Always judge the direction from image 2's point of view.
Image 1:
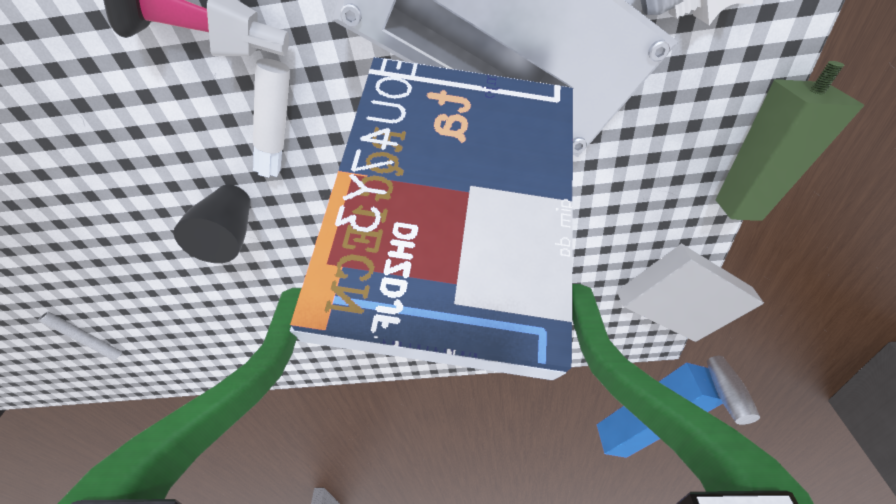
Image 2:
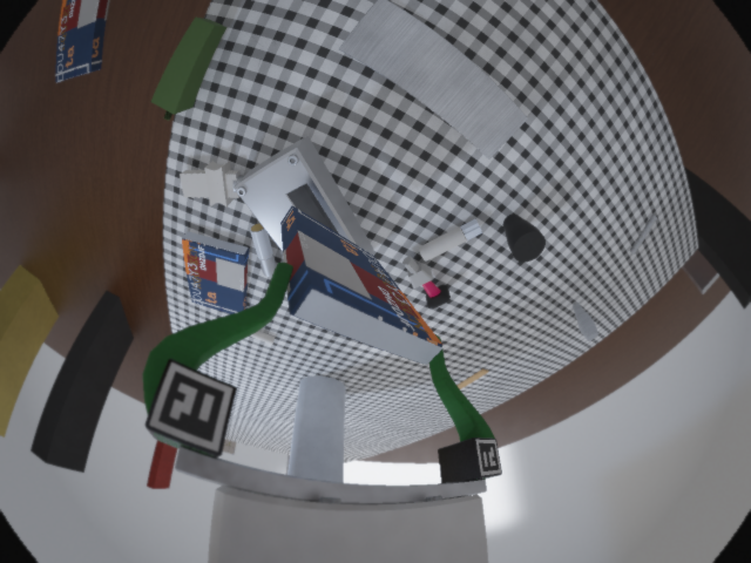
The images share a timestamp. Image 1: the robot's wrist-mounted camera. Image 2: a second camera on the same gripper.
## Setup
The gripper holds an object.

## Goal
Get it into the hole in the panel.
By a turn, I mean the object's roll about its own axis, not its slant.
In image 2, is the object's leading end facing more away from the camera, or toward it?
away
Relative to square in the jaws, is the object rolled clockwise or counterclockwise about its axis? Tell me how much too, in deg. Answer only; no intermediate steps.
4° clockwise
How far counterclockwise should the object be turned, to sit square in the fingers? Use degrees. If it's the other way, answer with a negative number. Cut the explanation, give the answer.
+4
